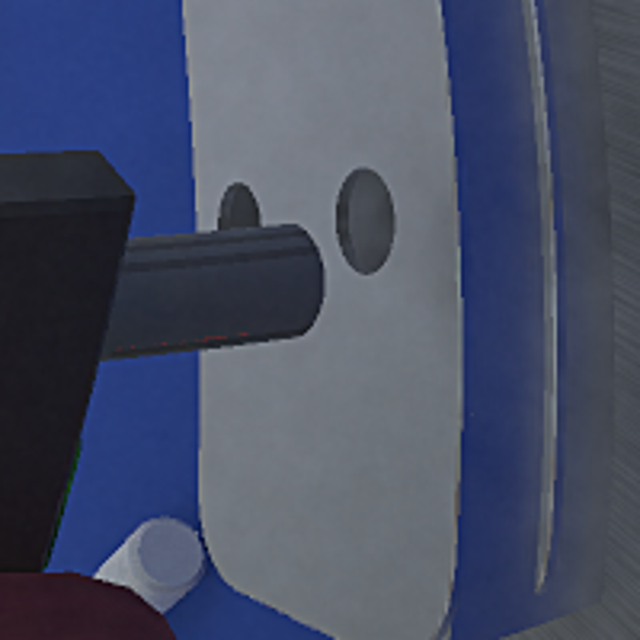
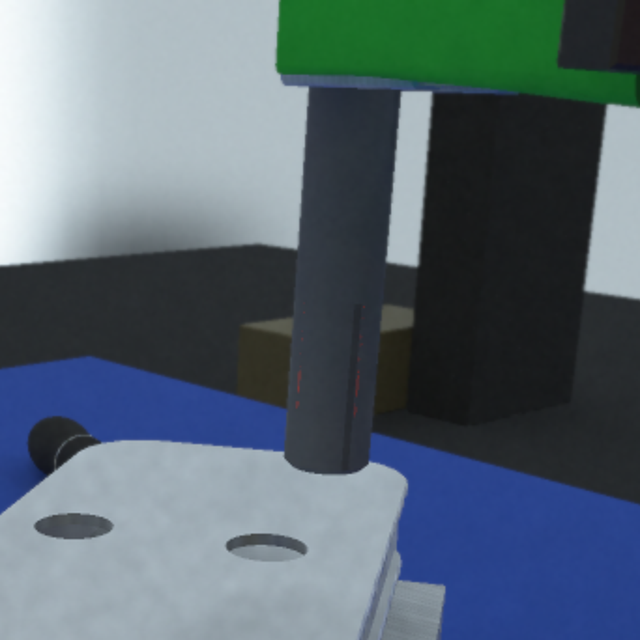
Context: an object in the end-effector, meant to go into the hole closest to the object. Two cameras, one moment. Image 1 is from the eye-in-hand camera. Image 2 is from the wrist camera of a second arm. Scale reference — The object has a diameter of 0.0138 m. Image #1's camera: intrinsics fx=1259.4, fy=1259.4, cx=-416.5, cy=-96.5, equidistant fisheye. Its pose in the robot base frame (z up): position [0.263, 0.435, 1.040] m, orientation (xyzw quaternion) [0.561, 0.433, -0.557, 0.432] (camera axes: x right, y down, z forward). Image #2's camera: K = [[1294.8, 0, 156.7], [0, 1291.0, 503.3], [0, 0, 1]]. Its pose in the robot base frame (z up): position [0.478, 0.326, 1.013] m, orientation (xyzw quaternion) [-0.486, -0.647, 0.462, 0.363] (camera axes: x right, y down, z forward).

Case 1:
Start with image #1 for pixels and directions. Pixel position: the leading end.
(298, 280)

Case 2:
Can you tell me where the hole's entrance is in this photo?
(364, 221)

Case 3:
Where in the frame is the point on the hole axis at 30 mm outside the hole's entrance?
(172, 242)

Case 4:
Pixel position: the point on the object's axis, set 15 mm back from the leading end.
(193, 292)

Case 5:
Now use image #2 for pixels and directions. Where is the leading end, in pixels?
(325, 464)

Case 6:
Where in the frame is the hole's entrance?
(266, 547)

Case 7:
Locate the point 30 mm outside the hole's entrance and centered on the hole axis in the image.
(275, 378)

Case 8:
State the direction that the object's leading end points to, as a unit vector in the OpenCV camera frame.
[-0.03, 0.95, 0.30]

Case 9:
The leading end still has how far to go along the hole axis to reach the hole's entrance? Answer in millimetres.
17.5 mm

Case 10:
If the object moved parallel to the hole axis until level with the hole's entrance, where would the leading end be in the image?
(319, 564)

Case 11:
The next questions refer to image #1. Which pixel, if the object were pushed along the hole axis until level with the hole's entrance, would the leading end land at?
(409, 263)

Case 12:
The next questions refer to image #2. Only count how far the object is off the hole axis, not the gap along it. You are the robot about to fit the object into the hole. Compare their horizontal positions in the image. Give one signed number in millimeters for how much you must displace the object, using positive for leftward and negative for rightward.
+9.1 mm

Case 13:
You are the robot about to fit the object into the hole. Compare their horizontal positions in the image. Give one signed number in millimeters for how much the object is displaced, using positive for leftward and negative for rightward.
-9.1 mm

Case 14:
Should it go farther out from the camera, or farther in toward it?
Farther out from the camera, 7.2 mm.

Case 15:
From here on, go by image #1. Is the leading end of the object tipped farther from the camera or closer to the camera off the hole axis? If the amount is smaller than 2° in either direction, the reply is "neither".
neither
